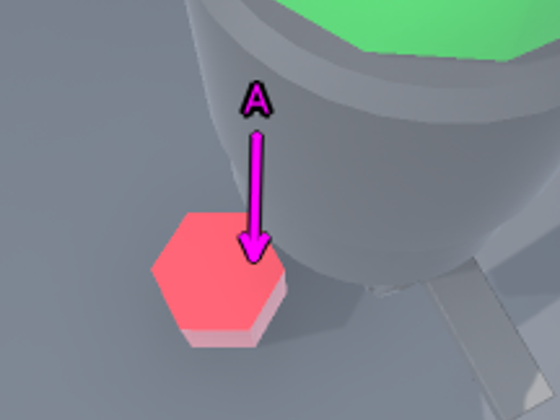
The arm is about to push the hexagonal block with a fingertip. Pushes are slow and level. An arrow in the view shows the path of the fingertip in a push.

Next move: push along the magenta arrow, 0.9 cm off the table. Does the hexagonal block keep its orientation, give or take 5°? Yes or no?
No
